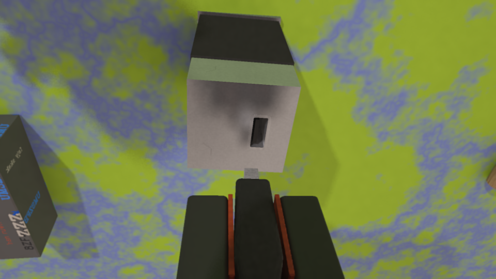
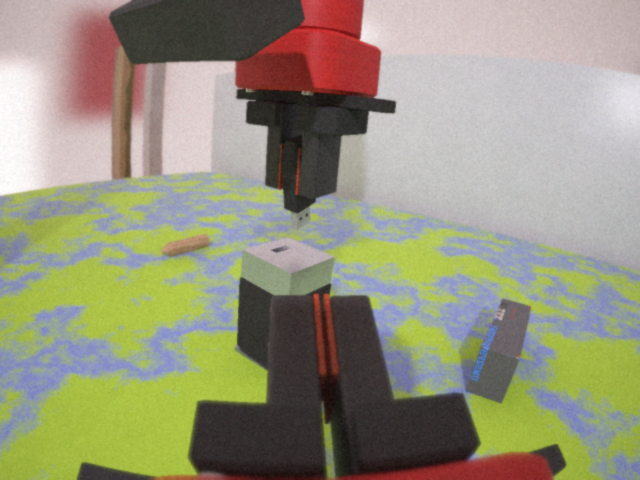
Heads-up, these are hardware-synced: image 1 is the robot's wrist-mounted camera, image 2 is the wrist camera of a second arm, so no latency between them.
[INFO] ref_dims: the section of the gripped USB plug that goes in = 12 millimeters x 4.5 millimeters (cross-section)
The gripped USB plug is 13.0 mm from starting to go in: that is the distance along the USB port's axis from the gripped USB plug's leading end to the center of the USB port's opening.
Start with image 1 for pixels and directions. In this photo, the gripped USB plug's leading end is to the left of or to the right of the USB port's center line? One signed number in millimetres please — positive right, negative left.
-4.5
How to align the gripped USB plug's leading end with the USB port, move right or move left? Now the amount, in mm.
4.5 mm right
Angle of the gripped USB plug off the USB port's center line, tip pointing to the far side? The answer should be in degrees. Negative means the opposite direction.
16
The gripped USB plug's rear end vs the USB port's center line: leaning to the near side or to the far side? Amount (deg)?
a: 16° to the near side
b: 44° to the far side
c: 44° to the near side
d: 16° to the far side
a
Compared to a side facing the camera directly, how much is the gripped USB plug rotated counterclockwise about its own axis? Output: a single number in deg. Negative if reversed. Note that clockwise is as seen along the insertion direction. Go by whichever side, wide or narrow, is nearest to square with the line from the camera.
-6
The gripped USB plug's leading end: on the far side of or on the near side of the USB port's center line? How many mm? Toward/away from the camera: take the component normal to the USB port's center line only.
11.0 mm to the far side
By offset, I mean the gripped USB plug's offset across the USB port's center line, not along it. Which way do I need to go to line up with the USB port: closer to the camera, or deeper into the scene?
Closer to the camera.
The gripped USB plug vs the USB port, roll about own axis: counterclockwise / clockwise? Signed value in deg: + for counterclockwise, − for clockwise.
3
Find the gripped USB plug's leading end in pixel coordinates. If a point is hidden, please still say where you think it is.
(250, 184)
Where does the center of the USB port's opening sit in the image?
(258, 133)
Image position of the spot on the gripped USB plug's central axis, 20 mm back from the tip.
(252, 219)
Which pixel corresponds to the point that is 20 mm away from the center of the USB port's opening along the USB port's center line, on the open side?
(263, 172)
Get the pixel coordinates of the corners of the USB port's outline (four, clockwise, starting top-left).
(253, 117), (268, 118), (263, 147), (249, 146)
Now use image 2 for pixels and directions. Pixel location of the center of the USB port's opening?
(280, 249)
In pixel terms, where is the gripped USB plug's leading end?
(300, 224)
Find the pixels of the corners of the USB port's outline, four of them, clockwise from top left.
(269, 250), (285, 245), (291, 248), (276, 253)
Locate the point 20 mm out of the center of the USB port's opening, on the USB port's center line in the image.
(284, 214)
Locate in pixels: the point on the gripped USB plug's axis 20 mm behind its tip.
(299, 192)
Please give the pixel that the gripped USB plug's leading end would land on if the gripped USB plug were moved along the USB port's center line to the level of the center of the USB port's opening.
(298, 246)
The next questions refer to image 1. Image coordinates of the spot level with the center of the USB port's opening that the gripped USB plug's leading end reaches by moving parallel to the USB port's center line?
(248, 158)
